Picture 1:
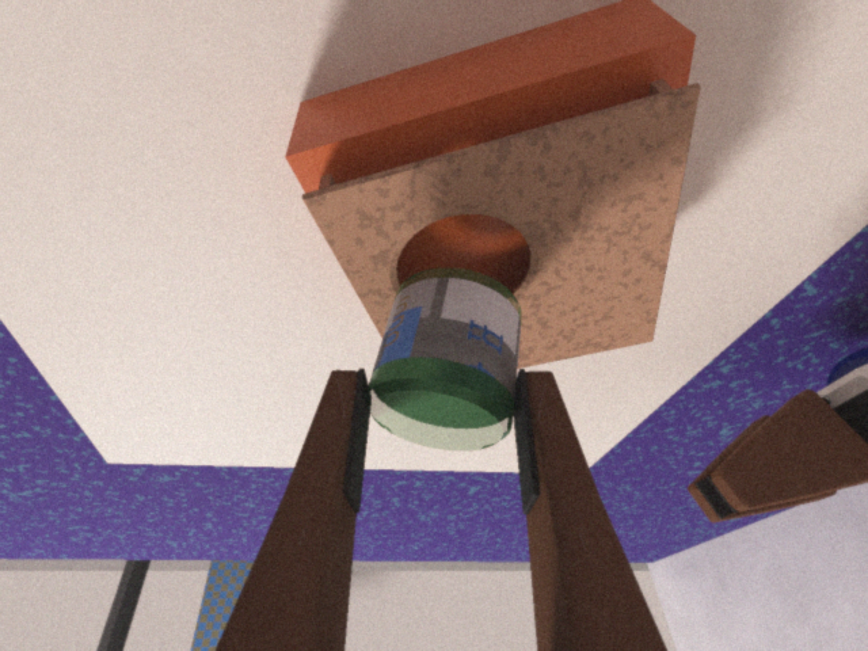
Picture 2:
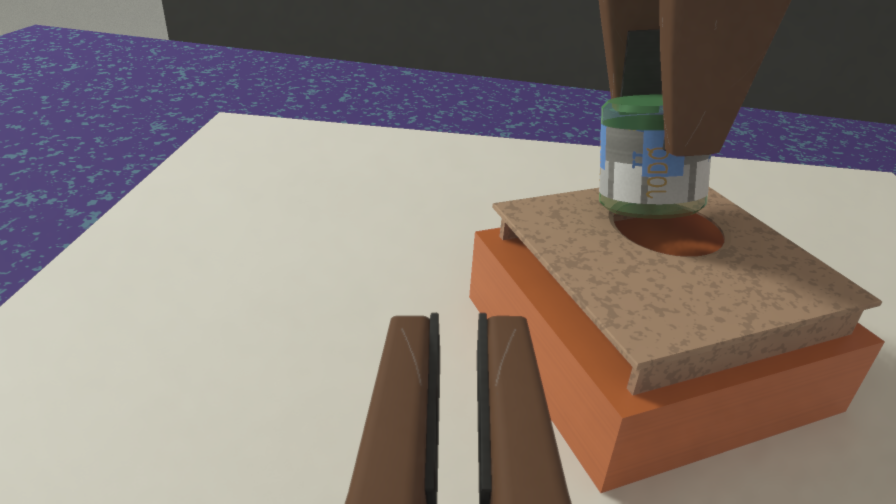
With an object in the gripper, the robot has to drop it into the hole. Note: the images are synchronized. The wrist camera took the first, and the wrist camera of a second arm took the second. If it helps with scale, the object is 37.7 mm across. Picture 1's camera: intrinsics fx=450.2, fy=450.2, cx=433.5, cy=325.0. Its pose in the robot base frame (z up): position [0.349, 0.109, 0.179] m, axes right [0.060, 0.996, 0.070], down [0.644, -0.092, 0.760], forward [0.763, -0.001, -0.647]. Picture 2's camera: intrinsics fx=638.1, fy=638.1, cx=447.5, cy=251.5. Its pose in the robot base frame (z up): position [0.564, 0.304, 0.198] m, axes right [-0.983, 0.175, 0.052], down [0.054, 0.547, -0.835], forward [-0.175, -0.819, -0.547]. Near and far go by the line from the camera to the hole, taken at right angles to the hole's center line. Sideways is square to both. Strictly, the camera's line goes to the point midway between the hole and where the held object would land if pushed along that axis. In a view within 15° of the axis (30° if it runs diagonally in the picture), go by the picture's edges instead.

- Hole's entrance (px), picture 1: (464, 272)
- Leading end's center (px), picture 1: (458, 307)
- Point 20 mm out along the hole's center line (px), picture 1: (472, 323)
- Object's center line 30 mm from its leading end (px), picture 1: (441, 395)
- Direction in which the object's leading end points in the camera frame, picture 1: [0.18, -0.79, 0.58]
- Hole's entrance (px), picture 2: (668, 224)
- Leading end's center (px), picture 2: (651, 205)
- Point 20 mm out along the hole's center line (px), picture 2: (682, 175)
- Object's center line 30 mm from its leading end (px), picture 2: (656, 123)
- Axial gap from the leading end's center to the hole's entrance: 6.8 mm
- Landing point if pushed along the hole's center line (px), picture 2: (647, 221)
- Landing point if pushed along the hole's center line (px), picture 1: (456, 290)
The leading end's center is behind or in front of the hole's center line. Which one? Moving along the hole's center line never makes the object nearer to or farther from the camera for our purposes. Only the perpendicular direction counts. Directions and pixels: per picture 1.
Behind
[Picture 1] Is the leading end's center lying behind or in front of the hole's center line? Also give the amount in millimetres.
Behind, 7.1 mm
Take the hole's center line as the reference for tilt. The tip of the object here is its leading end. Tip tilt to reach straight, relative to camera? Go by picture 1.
2° away from the camera.
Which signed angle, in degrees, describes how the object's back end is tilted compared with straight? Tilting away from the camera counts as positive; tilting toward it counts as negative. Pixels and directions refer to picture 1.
+2°
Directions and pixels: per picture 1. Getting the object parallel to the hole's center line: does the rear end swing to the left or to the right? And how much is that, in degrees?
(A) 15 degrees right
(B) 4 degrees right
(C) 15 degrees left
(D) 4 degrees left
A
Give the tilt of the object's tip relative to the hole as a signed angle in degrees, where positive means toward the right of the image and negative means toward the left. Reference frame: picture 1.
+15°
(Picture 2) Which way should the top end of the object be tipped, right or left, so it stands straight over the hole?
It should be tipped right.
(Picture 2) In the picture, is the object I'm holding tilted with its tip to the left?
No
